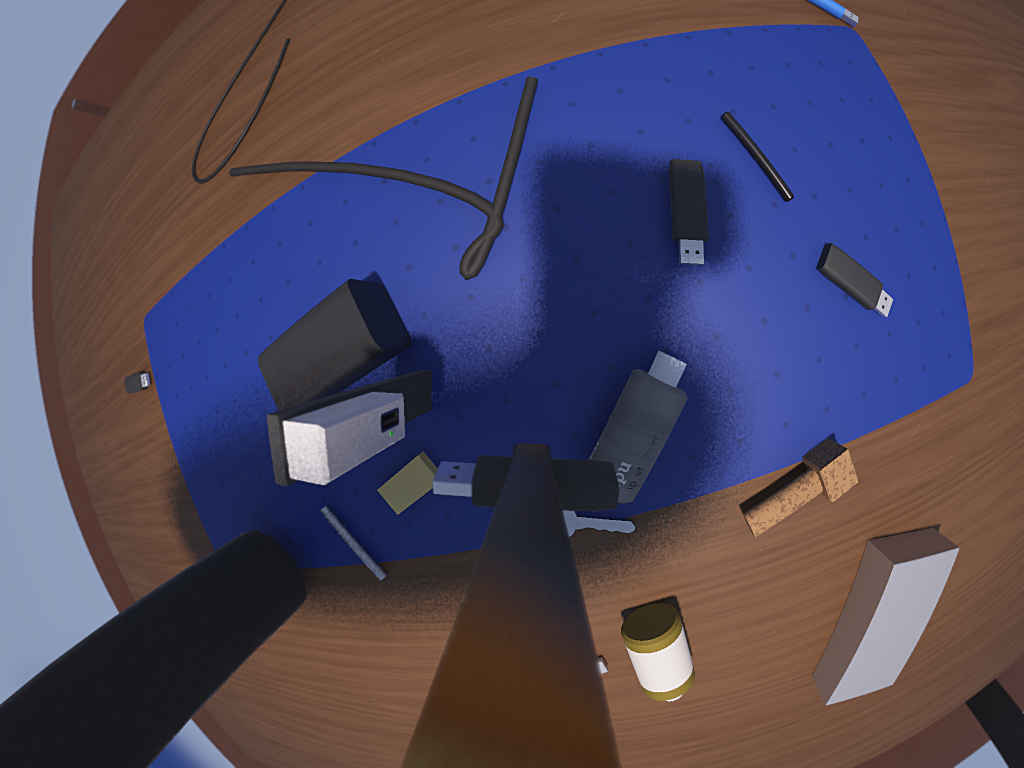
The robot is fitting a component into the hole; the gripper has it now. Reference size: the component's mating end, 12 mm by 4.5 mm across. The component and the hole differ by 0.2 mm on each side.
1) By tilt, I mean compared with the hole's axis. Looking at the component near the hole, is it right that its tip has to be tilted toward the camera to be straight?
No
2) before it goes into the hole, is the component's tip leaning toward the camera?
yes
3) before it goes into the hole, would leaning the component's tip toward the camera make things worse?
yes
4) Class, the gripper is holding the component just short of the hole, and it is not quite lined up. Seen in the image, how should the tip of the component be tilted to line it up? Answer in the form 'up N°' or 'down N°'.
up 2°
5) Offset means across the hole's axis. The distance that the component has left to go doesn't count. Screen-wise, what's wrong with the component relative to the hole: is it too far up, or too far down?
It's too far down on the screen.
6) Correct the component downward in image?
No
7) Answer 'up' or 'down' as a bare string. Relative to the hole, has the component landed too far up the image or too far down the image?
down
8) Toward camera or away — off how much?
15.9 mm toward the camera.
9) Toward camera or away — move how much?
15.9 mm away from the camera.
